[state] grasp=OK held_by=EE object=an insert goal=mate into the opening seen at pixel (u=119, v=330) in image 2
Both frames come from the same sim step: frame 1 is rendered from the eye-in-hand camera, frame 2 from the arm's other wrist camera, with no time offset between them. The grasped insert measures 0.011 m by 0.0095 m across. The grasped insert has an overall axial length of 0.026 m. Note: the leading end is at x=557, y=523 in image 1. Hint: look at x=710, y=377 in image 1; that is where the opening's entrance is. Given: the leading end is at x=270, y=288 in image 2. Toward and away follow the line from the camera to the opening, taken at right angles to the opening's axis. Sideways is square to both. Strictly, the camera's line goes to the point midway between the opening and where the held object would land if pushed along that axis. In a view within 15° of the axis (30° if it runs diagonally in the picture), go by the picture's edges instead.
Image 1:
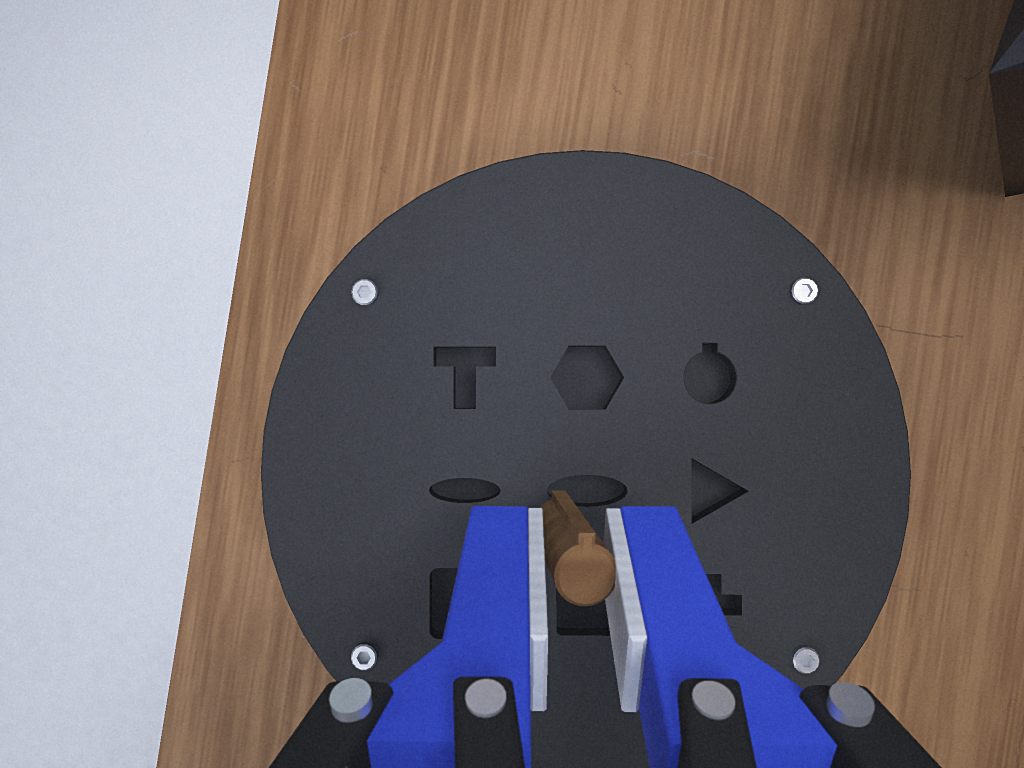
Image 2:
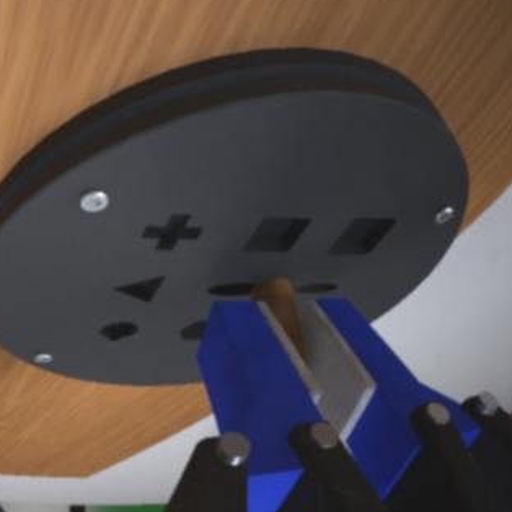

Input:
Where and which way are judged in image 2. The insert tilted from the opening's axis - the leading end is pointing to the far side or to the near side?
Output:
far side
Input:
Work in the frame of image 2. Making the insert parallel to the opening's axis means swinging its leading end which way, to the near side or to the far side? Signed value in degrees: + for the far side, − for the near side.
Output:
-8
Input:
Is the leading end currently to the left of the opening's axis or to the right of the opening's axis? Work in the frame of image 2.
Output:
right
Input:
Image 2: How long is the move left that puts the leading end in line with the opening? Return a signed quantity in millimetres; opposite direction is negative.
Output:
37
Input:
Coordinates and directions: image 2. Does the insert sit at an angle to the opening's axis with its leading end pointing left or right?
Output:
right
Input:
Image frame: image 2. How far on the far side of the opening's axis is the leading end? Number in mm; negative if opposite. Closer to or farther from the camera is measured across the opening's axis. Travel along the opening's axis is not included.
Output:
-12
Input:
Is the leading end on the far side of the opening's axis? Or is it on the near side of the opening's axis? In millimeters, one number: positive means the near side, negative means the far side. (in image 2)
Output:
12
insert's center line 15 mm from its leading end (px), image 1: x=573, y=551
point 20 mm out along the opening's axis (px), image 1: x=745, y=375
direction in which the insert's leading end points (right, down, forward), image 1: [-0.10, -0.10, 0.99]
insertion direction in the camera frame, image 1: [0.02, 0.01, 1.00]
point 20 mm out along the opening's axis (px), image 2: x=124, y=408
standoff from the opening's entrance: 3 mm
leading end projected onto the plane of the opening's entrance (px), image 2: x=267, y=277
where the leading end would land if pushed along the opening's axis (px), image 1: x=556, y=520
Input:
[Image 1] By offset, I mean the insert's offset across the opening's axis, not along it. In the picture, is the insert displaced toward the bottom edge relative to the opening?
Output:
Yes
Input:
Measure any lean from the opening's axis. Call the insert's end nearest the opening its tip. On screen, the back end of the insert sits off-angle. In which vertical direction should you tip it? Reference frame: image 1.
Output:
Up
